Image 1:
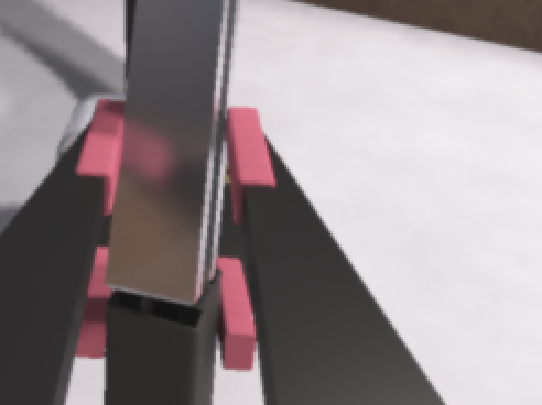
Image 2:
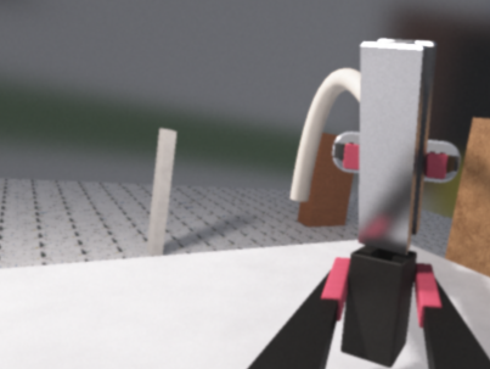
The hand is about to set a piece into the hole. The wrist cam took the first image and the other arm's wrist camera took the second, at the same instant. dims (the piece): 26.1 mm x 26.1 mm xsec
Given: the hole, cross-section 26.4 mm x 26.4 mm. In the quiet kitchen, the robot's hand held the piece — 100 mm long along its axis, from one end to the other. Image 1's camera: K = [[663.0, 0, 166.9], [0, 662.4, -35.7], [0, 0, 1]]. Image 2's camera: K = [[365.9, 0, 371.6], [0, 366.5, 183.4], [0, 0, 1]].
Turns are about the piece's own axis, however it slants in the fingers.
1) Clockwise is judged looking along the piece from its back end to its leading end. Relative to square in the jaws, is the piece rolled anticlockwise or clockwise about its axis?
clockwise
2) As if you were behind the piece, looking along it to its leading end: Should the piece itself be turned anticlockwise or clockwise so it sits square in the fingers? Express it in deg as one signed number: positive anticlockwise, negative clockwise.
+15.3
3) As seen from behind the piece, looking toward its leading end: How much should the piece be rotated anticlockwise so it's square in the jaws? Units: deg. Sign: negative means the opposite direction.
+15.3
